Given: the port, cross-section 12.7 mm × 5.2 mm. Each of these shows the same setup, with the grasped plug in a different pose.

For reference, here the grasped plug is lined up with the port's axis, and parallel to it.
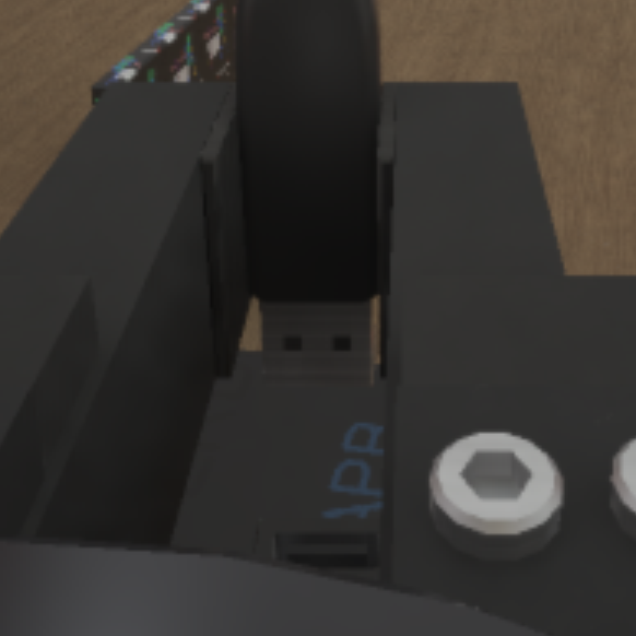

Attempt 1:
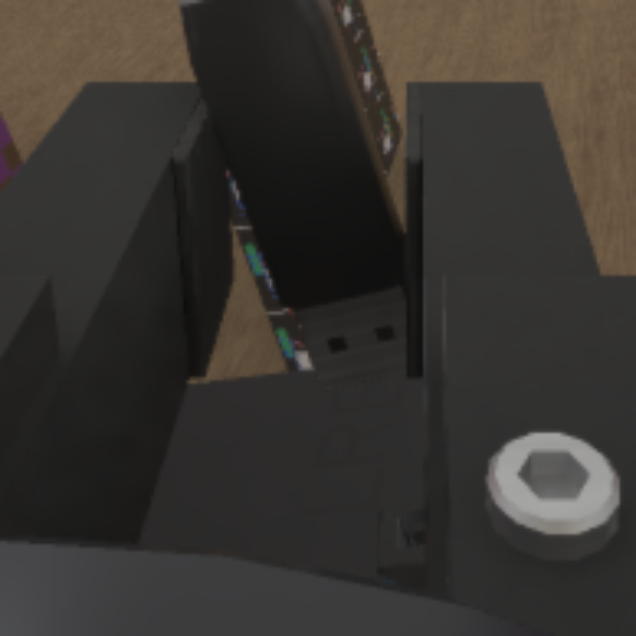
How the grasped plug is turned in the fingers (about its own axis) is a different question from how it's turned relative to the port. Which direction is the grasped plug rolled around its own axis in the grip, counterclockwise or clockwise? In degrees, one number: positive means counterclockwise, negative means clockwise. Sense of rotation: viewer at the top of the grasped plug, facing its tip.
0

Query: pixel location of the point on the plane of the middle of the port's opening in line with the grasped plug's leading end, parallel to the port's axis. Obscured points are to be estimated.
(436, 540)

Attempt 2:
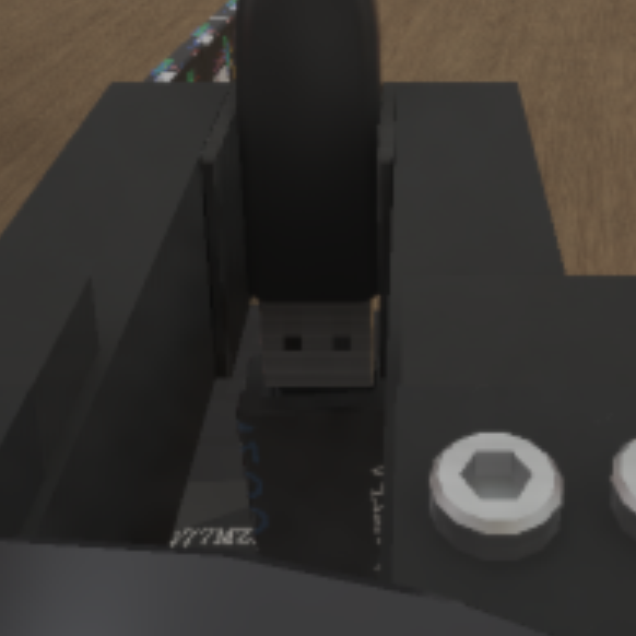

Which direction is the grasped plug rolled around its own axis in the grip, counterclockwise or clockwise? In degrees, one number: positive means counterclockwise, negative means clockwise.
0

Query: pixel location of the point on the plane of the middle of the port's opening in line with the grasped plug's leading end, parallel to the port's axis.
(320, 378)

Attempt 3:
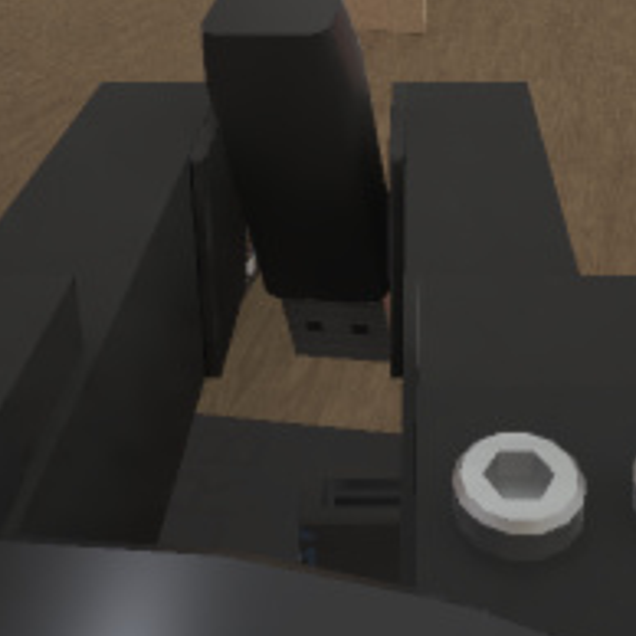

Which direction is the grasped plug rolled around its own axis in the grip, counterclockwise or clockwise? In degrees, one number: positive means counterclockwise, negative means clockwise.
-10

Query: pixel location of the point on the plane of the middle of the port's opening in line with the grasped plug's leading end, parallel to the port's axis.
(351, 506)

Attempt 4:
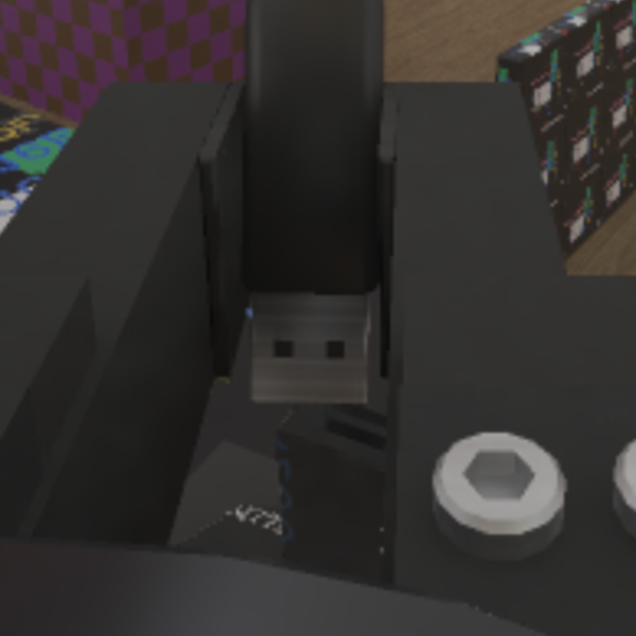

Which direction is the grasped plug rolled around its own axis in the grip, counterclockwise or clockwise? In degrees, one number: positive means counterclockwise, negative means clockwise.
0

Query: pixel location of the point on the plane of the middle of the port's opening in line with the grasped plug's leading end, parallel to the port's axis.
(313, 480)

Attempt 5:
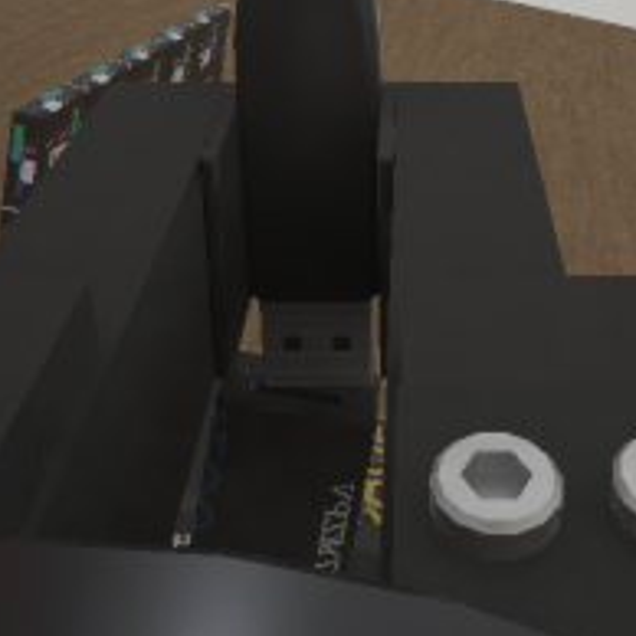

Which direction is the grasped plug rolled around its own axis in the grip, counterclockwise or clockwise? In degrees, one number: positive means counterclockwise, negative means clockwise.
0

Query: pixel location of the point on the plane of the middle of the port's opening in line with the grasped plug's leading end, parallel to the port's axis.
(318, 385)

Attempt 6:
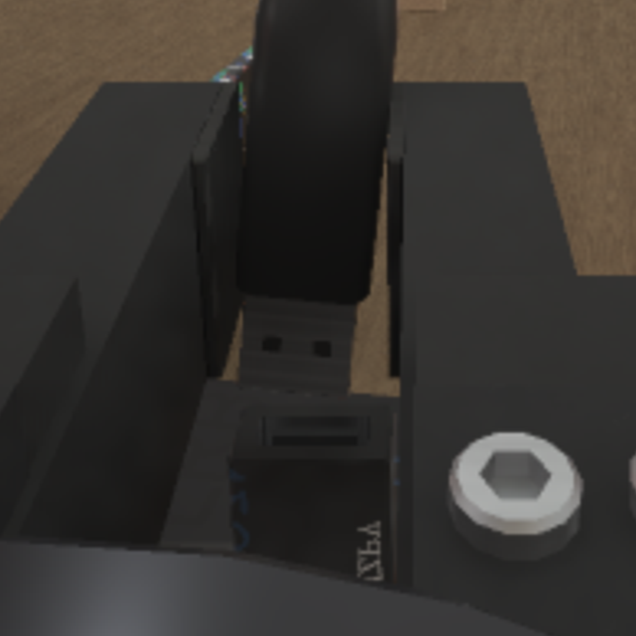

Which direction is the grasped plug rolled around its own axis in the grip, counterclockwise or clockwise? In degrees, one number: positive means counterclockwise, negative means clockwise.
0

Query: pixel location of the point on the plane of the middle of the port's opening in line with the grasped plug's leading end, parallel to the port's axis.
(297, 438)

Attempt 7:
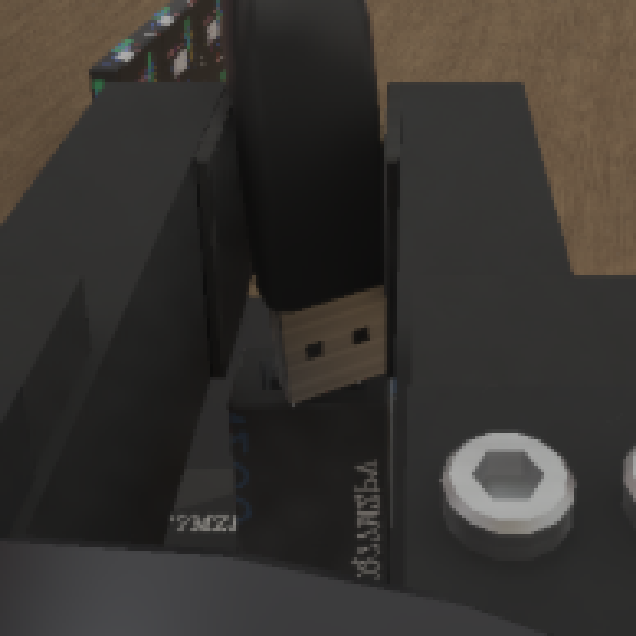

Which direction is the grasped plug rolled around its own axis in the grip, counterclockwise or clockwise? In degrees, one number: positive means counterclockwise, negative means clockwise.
+24

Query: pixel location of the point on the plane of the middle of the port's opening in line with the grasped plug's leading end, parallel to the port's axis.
(336, 391)
